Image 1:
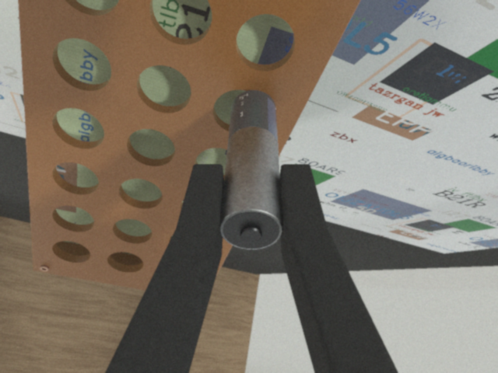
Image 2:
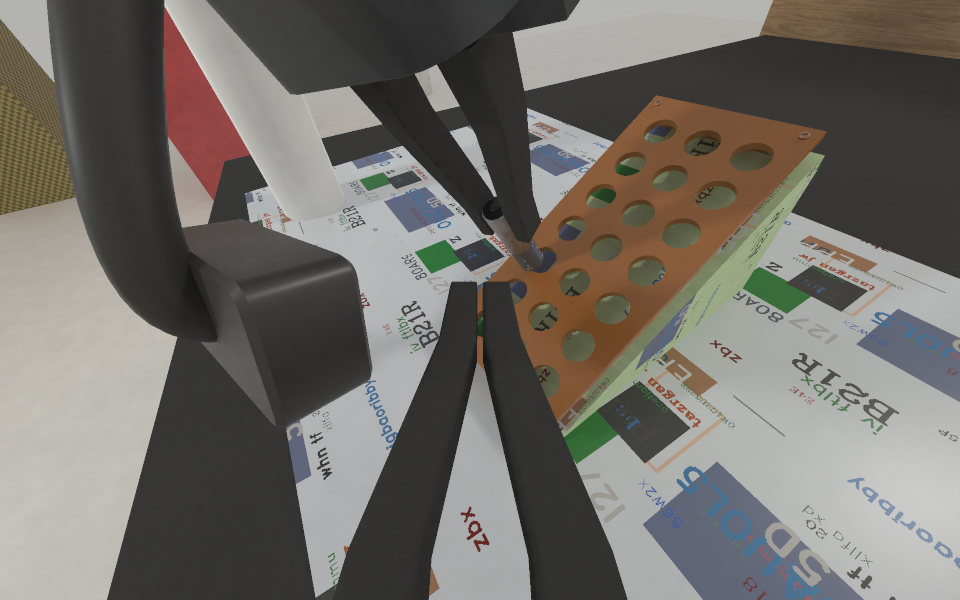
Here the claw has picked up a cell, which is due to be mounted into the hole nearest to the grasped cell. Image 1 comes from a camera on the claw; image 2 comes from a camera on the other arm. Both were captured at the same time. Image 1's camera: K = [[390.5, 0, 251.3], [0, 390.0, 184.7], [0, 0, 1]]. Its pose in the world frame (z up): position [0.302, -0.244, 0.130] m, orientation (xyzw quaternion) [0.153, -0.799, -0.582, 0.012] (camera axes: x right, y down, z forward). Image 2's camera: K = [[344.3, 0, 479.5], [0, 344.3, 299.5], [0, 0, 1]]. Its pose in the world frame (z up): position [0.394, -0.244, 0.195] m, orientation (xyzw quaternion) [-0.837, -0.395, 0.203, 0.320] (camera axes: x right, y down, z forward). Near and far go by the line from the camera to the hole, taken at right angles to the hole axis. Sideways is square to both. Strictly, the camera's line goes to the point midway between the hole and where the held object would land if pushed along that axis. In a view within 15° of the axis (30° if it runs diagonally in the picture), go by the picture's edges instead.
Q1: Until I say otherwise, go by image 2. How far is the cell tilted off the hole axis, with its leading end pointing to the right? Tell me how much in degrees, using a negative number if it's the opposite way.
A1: -0.6
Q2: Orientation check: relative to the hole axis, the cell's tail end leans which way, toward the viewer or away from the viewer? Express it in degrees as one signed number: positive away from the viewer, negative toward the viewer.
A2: -0.6
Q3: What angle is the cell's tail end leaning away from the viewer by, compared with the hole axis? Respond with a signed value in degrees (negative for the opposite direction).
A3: -0.6
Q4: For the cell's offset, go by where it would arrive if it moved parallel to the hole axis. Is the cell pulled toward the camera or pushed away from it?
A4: pushed
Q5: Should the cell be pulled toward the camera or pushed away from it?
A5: pulled
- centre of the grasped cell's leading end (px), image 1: x=253, y=109
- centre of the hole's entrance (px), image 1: x=238, y=112
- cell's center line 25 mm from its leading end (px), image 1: x=252, y=160
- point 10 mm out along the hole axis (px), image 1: x=237, y=130
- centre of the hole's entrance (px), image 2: x=542, y=259
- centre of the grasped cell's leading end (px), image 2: x=531, y=260
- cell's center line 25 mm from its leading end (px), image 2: x=515, y=237
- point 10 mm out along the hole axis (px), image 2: x=536, y=251
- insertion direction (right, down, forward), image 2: [0.46, 0.39, 0.79]
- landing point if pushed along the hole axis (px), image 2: x=533, y=262
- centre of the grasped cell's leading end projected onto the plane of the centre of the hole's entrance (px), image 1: x=253, y=105
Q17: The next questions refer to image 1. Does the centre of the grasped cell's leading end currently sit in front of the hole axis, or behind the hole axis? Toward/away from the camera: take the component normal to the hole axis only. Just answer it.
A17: in front
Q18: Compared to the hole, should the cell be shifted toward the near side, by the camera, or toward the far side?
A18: Toward the far side, 3 mm.
